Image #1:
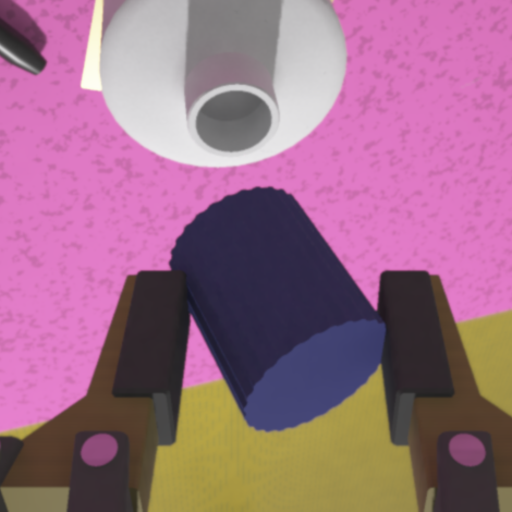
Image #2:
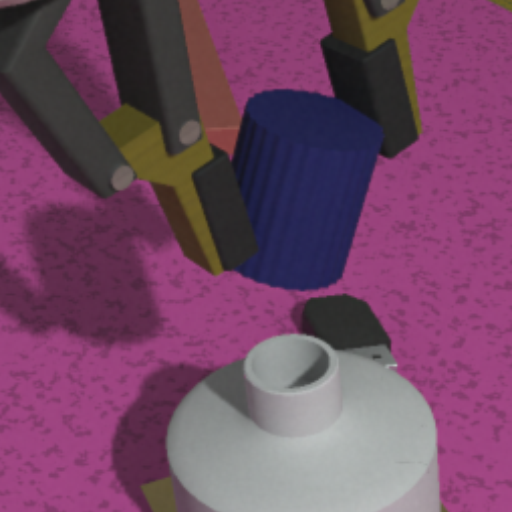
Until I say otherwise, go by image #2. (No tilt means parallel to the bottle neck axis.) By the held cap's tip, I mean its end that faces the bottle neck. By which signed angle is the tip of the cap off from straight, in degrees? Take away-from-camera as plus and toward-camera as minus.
-7°
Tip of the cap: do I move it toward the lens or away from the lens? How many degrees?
Away from the lens, 7°
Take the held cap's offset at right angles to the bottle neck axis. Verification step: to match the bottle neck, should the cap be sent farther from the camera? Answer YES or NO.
YES
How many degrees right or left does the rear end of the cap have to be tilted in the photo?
19° left.
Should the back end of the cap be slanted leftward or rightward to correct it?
It should be slanted leftward.
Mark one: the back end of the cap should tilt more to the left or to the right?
left
